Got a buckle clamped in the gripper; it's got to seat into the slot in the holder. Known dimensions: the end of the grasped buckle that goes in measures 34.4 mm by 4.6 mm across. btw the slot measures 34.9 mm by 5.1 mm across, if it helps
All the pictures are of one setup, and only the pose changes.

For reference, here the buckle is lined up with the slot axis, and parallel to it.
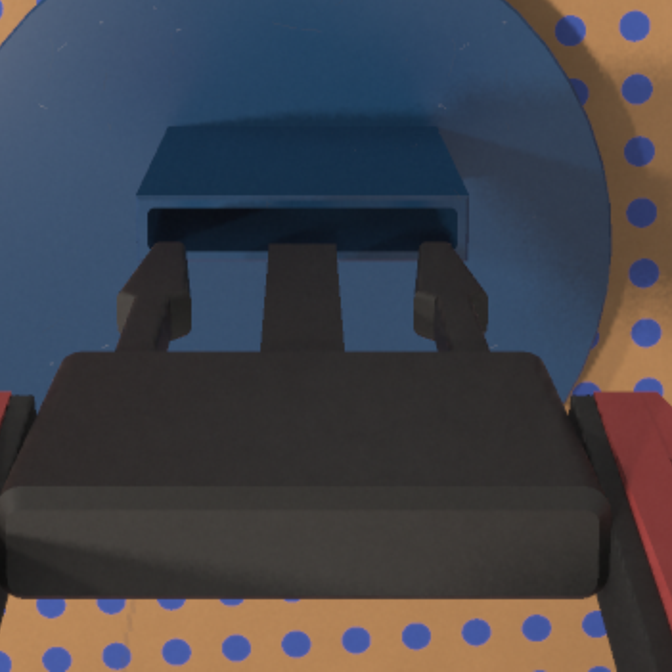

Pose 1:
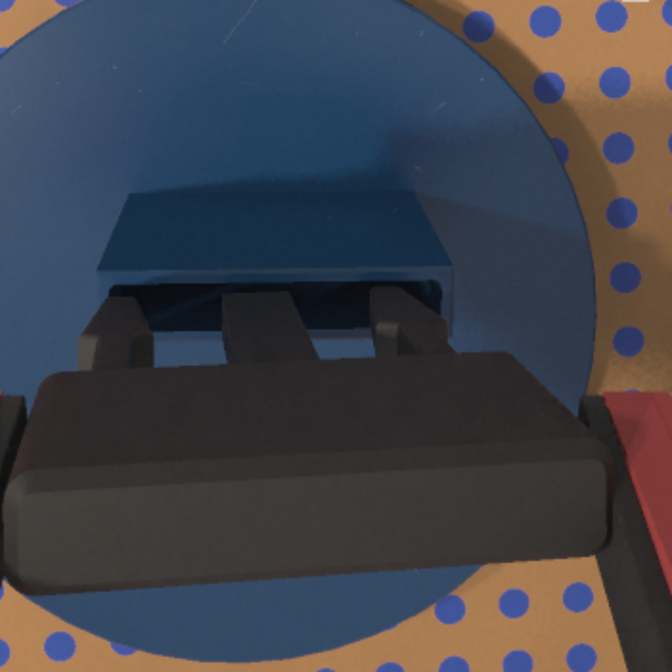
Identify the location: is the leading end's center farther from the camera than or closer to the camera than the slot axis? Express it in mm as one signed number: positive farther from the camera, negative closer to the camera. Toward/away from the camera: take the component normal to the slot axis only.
0.1
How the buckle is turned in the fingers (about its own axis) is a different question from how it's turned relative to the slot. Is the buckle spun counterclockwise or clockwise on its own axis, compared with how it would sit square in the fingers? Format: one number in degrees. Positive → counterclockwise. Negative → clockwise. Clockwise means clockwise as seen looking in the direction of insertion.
1
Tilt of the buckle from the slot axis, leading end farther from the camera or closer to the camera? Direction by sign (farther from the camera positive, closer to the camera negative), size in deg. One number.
6
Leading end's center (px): (255, 313)
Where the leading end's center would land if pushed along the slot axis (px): (255, 307)

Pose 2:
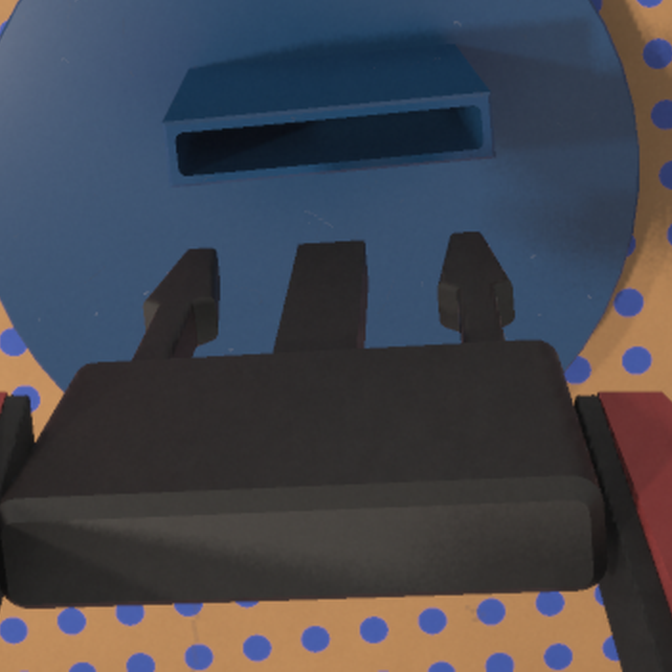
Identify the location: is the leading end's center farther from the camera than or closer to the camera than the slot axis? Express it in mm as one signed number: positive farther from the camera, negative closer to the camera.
9.2
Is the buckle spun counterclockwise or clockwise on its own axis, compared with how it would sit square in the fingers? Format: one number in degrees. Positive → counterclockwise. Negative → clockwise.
5
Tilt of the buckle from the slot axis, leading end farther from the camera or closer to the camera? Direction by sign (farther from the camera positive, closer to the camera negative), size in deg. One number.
0
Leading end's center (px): (333, 261)
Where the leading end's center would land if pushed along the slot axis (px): (330, 219)

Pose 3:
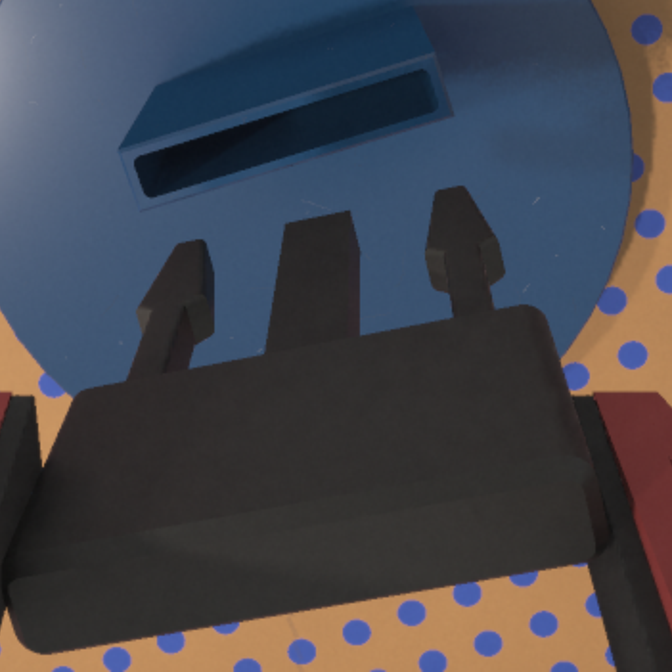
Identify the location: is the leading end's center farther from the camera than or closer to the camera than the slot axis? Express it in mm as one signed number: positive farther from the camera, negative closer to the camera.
7.1
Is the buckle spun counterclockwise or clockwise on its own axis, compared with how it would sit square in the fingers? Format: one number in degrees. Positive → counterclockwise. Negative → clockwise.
14
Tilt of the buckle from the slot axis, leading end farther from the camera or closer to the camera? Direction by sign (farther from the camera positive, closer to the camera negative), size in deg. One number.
-4
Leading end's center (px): (322, 235)
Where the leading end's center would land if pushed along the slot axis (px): (322, 196)

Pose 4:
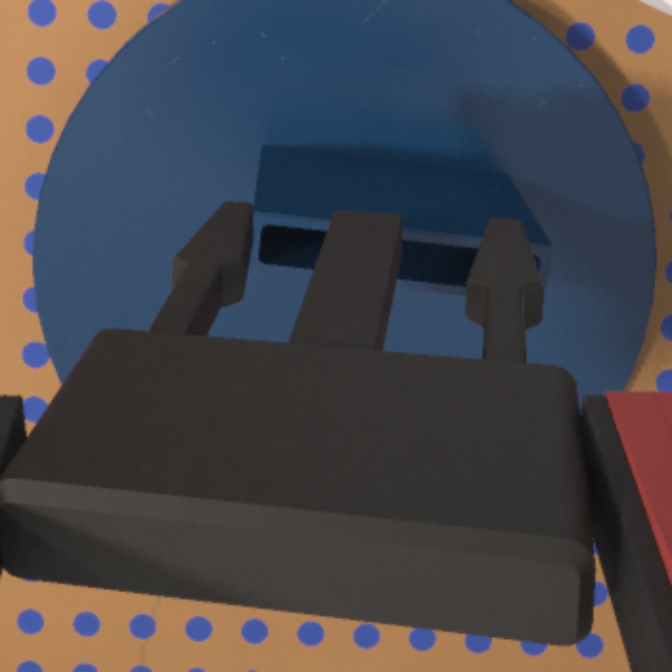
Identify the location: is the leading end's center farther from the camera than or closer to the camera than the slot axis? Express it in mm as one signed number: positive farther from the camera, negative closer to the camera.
-12.7
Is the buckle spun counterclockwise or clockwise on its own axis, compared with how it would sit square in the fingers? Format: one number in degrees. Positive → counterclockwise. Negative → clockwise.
1
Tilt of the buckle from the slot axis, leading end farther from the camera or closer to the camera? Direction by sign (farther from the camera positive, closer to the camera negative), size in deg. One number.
-4
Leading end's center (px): (368, 230)
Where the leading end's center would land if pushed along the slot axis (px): (357, 166)

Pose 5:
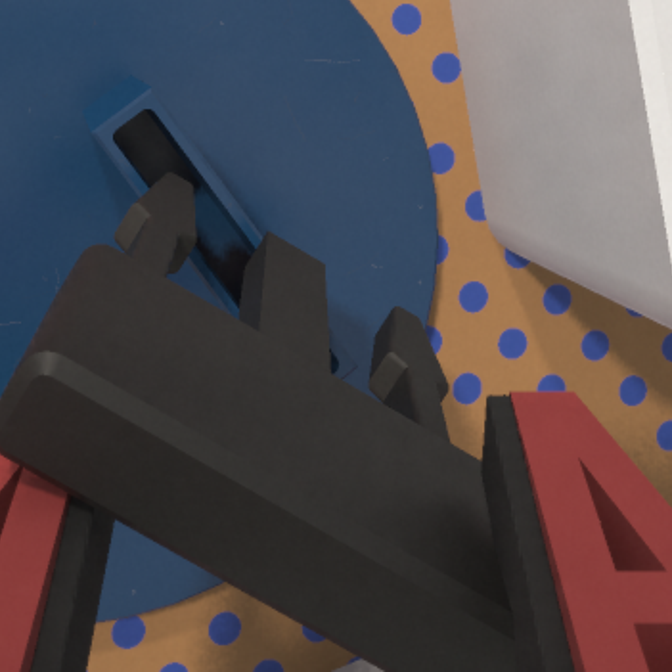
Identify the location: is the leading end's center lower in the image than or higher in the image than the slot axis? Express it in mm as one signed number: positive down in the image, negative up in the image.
0.8
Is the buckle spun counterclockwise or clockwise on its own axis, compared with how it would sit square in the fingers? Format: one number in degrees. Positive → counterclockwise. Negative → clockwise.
-31
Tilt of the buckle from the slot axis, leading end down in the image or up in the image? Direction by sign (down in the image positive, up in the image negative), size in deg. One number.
-9
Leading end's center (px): (285, 263)
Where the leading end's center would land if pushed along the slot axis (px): (279, 258)

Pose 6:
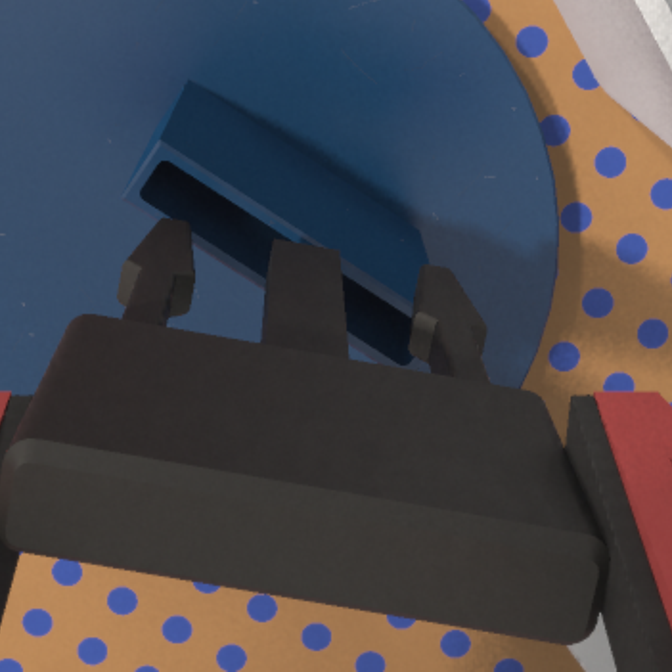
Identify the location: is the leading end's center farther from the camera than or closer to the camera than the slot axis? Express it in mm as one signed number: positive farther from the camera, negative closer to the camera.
-1.8
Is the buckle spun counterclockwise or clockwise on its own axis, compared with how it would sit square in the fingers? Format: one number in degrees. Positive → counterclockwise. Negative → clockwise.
-10
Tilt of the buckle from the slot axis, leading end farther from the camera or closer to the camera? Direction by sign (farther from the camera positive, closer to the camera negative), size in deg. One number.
0
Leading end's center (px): (302, 263)
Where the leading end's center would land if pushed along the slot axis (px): (302, 248)

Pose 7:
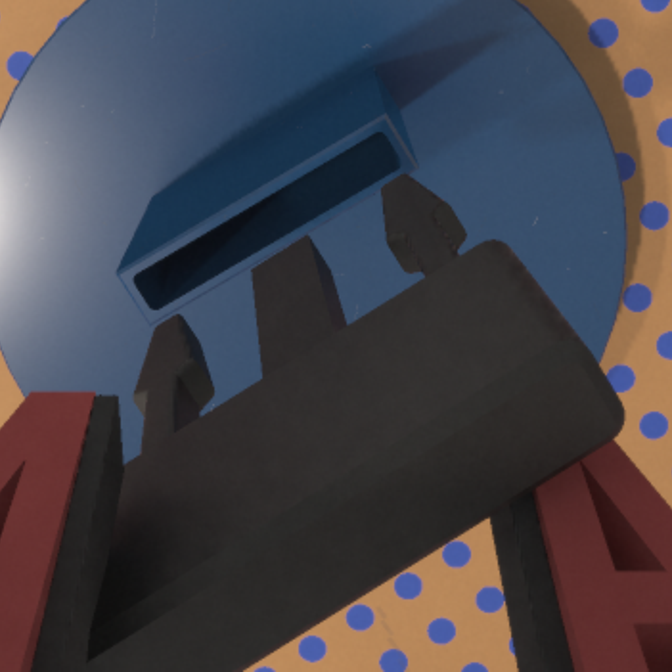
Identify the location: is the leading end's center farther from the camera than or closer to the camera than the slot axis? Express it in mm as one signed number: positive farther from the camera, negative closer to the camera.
-0.9
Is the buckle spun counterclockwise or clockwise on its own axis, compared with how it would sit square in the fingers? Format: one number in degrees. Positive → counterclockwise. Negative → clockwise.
31
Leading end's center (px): (290, 267)
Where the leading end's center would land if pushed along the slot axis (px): (293, 216)
